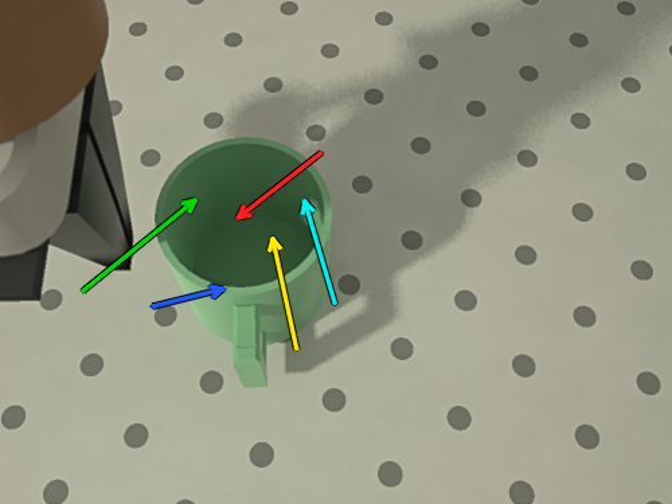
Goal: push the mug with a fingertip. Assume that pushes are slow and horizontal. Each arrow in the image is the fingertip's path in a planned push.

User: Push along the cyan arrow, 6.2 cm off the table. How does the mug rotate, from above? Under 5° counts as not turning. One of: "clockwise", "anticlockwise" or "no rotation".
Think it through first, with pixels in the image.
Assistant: The push goes from [334, 303] to [304, 201].
In the image, it goes mostly up.
The center of mass is at [252, 264]. Projected to the push's height, it's at [247, 242].
The push's line passes right of the center of mass.
Pushing up, right of the center of mass, turns it counterclockwise.
Answer: anticlockwise
